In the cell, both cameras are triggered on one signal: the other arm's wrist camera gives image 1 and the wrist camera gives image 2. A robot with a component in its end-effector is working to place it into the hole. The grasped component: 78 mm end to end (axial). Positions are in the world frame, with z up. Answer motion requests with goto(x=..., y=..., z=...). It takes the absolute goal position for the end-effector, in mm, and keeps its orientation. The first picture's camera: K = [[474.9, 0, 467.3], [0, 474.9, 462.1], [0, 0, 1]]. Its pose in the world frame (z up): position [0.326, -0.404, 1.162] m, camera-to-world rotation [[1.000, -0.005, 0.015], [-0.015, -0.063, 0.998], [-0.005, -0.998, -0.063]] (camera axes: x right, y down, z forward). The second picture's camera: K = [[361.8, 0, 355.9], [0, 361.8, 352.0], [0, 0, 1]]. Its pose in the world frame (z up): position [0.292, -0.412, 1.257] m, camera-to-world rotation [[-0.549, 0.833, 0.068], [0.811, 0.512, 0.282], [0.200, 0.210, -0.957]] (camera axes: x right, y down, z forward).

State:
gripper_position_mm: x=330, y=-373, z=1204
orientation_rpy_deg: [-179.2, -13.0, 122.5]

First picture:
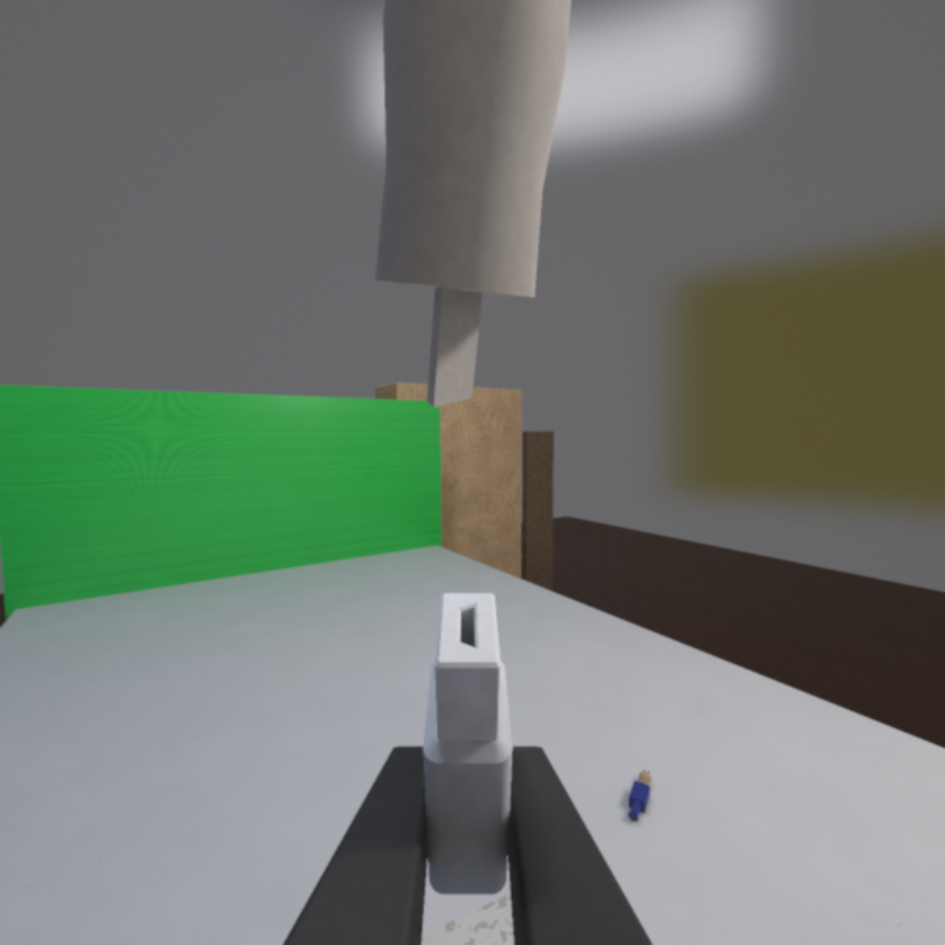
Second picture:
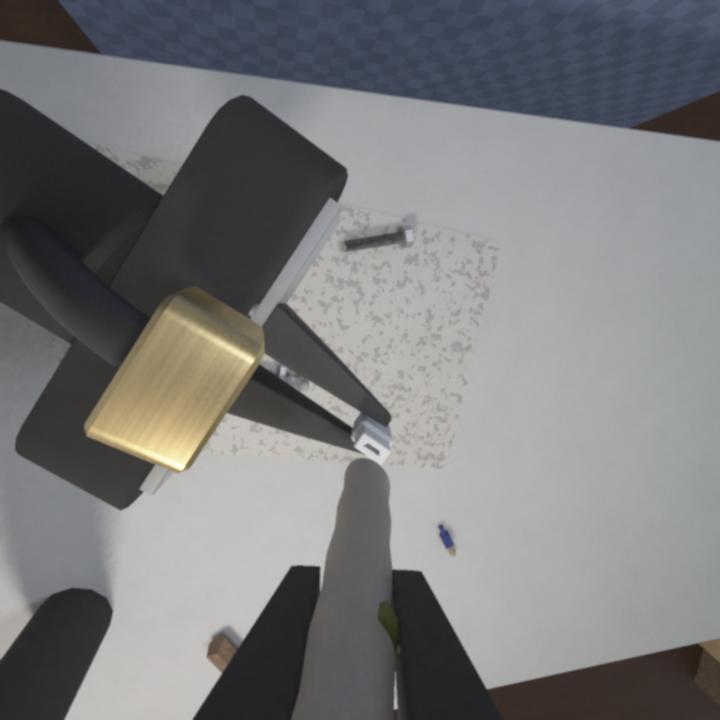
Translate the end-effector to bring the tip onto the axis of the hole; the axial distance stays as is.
goto(x=332, y=-371, z=1205)

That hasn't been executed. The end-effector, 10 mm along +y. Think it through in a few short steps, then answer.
Now at x=330, y=-373, z=1204
Move by x=0, y=10, z=0
x: 330 + 0 = 330
y: -373 + 10 = -363
z: 1204 + 0 = 1204
Final answer: goto(x=330, y=-363, z=1204)
